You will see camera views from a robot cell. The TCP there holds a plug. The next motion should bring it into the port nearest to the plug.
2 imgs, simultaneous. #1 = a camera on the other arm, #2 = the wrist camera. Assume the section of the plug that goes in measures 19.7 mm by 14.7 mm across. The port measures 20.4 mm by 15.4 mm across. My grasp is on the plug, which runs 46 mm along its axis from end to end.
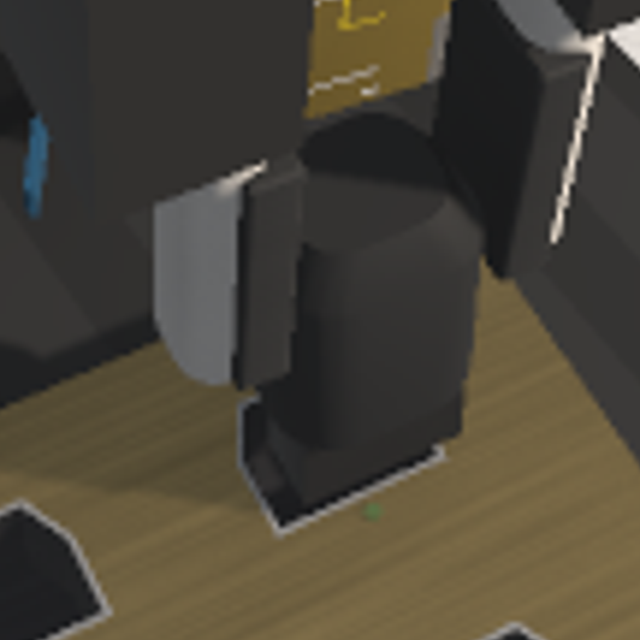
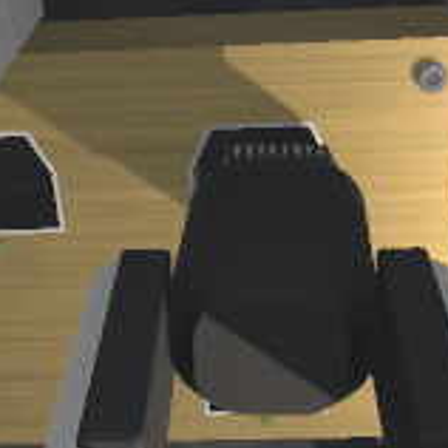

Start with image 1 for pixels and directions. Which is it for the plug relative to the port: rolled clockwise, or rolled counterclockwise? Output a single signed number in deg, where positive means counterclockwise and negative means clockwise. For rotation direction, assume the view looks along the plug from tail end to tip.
-1

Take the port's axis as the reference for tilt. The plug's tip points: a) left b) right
b

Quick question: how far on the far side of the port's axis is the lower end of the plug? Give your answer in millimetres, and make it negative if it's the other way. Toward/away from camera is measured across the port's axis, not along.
1

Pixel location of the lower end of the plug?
(353, 418)

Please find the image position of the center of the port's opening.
(327, 436)

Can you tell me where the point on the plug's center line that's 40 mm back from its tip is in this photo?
(356, 216)

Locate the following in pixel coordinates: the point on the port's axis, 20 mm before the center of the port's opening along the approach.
(337, 345)

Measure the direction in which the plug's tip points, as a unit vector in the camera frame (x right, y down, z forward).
[0.03, 0.67, 0.74]

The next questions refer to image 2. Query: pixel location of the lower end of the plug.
(278, 191)

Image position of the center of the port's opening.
(261, 176)

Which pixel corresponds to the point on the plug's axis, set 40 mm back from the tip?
(272, 330)

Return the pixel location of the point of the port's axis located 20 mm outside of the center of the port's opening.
(262, 237)

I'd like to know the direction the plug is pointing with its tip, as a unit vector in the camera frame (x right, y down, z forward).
[0.07, -0.52, 0.85]

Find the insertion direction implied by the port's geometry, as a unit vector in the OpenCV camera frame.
[0.03, -0.55, 0.84]

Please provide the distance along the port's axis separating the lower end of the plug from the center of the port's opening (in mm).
4 mm

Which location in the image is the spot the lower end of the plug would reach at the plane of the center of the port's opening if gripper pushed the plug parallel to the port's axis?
(277, 181)

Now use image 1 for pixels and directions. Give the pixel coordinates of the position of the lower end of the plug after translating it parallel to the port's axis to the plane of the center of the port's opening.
(351, 434)
